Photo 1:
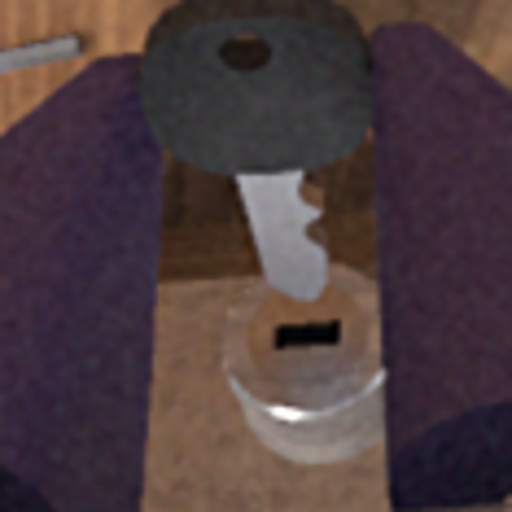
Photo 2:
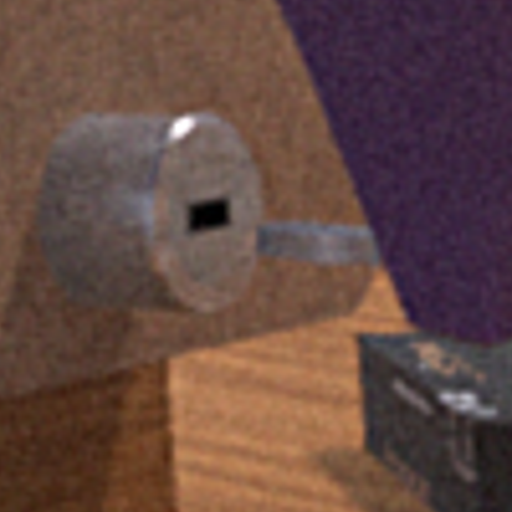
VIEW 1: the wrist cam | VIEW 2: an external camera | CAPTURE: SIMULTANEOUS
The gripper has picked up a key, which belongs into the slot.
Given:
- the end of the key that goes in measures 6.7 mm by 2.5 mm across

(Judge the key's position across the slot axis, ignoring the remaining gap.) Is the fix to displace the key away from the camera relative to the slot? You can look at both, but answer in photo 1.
No
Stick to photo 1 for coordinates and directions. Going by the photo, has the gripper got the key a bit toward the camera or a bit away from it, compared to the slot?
A bit away from the camera, 1.5 mm.
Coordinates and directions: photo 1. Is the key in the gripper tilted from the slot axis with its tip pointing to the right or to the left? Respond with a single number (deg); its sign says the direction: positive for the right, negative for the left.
-1
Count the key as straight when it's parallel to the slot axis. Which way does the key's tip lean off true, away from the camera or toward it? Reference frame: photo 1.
Toward
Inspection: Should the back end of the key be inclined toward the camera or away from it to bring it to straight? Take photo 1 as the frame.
The back end should be inclined 2° toward the camera.
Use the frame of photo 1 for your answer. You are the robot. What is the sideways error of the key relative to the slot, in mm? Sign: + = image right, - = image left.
+1.3 mm
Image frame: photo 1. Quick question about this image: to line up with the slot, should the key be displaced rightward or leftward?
It should be displaced leftward.
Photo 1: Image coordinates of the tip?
(307, 288)
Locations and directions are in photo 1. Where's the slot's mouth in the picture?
(307, 334)
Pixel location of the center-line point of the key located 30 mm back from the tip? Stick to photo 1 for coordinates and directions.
(257, 83)
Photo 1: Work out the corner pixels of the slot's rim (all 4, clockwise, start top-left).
(273, 325), (341, 319), (342, 344), (273, 350)
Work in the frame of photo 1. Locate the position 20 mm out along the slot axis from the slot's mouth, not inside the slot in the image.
(275, 228)
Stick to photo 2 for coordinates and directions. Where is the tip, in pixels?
(263, 238)
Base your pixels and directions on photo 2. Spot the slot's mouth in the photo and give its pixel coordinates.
(208, 215)
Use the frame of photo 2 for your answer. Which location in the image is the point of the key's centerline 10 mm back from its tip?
(360, 247)
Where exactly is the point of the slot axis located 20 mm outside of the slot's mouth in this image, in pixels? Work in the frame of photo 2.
(402, 224)
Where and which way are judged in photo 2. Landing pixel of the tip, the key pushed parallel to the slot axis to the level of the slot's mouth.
(204, 235)
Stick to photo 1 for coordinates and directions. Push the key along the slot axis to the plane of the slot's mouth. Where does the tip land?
(315, 319)
